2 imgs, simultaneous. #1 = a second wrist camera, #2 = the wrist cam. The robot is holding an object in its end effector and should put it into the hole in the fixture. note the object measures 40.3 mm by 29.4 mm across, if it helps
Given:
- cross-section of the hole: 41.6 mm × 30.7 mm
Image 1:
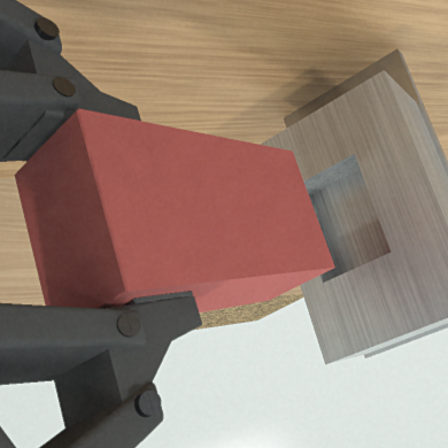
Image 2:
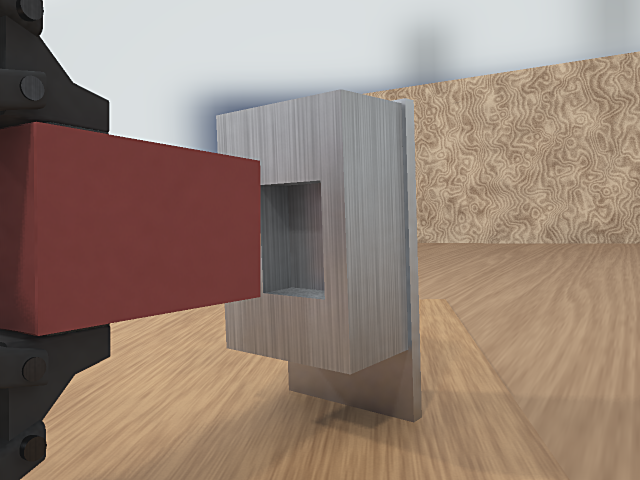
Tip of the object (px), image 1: (281, 227)
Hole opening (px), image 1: (338, 218)
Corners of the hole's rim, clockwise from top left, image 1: (291, 188), (354, 153), (391, 252), (323, 282)
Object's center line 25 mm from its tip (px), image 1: (223, 226)
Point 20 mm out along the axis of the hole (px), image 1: (312, 211)
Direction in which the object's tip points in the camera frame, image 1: [0.53, -0.01, 0.85]
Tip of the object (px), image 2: (223, 229)
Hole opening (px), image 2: (290, 239)
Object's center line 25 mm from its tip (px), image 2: (161, 229)
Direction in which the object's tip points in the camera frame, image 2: [0.53, -0.01, 0.85]
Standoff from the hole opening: 36 mm
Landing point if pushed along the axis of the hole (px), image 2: (299, 223)
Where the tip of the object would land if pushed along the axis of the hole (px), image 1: (333, 237)

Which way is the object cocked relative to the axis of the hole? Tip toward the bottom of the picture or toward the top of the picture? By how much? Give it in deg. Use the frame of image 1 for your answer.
8° up

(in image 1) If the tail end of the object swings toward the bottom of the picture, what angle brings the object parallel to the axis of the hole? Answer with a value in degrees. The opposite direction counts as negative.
-8

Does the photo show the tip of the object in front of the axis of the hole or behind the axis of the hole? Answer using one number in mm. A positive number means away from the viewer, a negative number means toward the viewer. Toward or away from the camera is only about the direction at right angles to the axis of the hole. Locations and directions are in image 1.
1

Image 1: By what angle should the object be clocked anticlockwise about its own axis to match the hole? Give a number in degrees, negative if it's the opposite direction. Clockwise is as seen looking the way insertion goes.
0

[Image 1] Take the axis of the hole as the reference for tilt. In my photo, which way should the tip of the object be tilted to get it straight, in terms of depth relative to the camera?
Away from the camera

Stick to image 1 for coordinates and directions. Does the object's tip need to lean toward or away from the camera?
It needs to lean away from the camera.
